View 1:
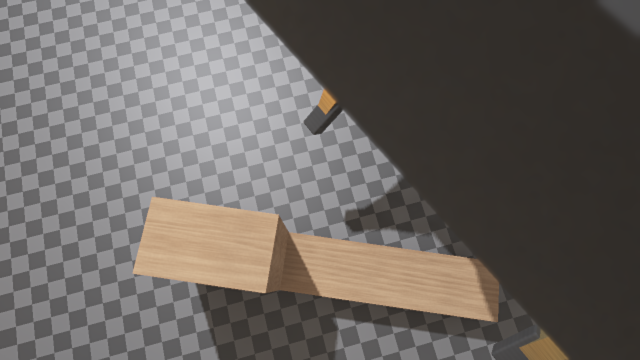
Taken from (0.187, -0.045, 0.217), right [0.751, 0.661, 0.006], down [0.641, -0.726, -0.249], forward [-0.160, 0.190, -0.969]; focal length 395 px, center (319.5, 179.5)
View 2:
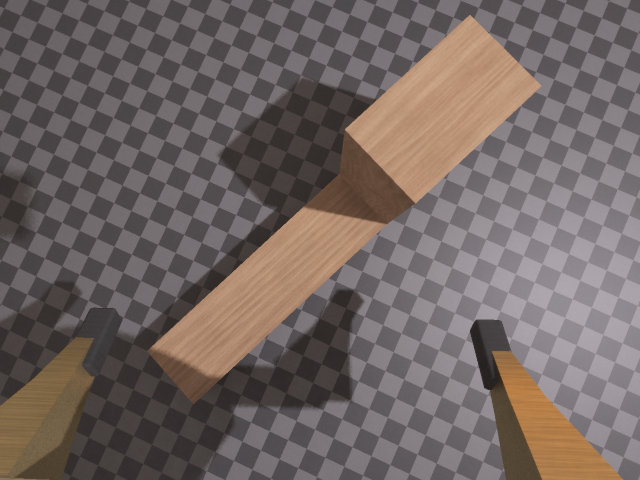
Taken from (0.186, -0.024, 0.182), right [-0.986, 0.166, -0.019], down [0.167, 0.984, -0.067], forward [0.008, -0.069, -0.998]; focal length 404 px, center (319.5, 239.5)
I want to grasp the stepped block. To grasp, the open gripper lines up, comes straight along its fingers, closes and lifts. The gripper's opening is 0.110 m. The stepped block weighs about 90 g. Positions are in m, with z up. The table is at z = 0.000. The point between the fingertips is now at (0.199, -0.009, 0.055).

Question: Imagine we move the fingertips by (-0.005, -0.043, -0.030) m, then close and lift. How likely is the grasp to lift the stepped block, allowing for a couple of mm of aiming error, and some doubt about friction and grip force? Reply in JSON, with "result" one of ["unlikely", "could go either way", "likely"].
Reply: {"result": "unlikely"}

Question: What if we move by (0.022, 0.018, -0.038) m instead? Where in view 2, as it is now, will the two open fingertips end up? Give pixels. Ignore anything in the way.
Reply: (118, 356) and (391, 365)

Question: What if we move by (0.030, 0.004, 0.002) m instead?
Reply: (23, 342) and (377, 353)
